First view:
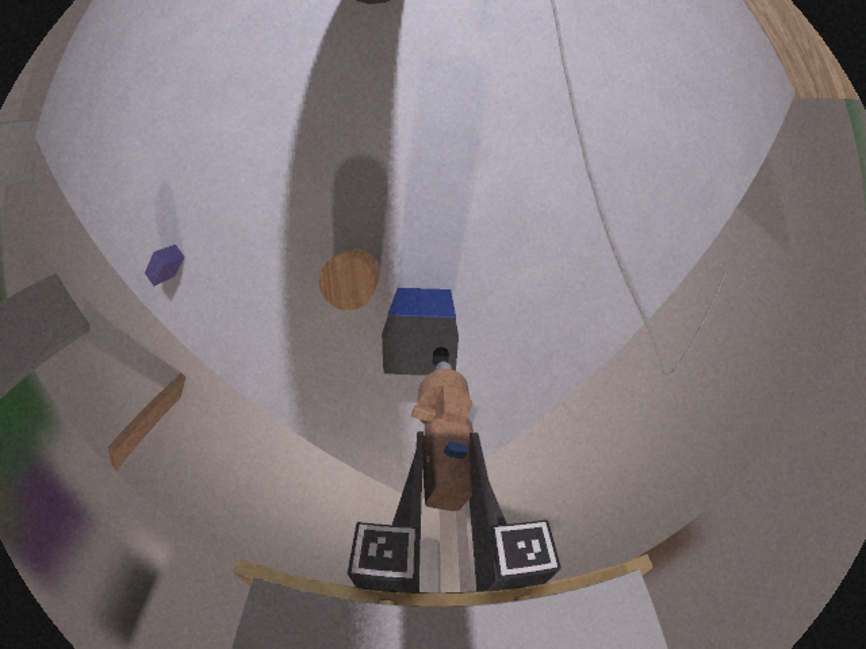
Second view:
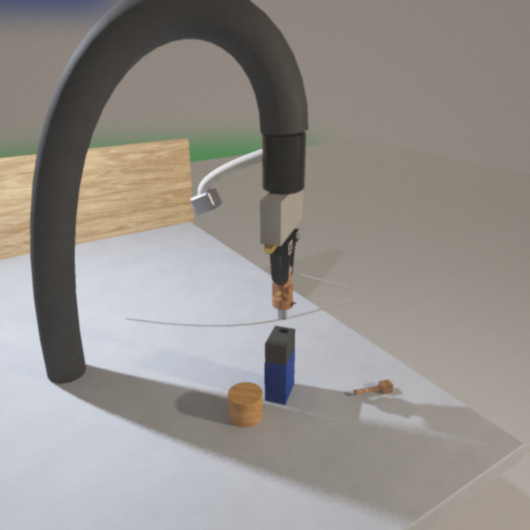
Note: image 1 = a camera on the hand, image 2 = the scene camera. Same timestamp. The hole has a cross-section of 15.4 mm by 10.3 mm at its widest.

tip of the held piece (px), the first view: (441, 371)
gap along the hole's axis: 19.9 mm
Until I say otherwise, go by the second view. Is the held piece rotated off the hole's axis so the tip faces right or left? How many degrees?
0 deg
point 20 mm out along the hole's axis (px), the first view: (441, 374)
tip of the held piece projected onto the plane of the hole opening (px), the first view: (441, 354)
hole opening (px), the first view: (440, 357)
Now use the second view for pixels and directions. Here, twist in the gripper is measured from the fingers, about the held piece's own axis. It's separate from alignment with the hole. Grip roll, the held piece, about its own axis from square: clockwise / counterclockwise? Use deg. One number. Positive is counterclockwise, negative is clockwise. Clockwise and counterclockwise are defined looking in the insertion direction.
-17
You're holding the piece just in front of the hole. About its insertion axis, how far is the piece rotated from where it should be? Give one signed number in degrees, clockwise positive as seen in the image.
+17°
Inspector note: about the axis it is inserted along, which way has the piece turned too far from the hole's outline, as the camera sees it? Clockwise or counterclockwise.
clockwise
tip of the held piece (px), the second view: (282, 318)
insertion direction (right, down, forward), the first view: [0.00, -0.41, 0.91]
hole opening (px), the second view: (283, 330)
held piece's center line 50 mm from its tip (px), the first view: (445, 432)
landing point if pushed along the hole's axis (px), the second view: (281, 330)
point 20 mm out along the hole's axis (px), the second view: (283, 318)
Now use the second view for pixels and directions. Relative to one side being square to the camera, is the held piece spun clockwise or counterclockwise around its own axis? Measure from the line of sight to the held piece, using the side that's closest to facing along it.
clockwise
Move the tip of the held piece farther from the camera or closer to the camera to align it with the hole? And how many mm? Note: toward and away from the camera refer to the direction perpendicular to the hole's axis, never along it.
closer, 0.7 mm
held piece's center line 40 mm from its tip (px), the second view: (282, 292)
